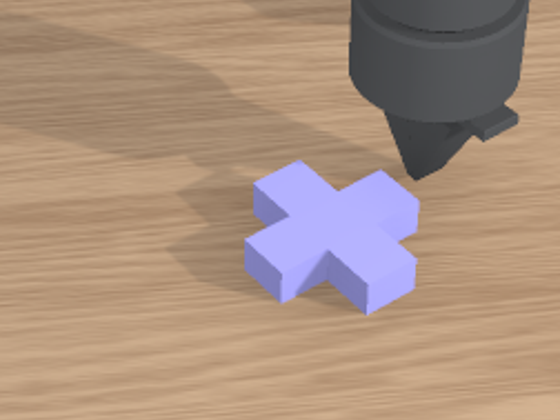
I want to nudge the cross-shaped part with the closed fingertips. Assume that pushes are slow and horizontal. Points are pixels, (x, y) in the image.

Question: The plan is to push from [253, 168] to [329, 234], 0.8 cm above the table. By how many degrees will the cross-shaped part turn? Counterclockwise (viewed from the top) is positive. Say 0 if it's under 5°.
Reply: 0
